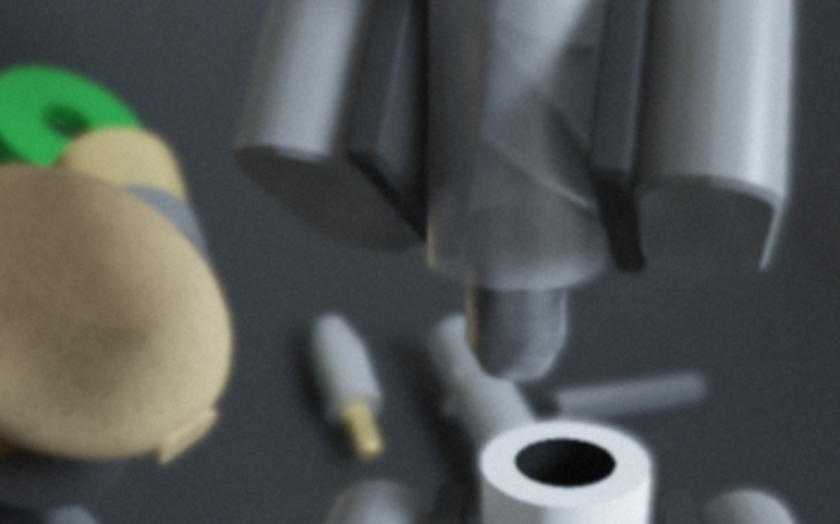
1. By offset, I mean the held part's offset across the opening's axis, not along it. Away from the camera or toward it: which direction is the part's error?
Away from the camera.
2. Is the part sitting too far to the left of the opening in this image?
Yes
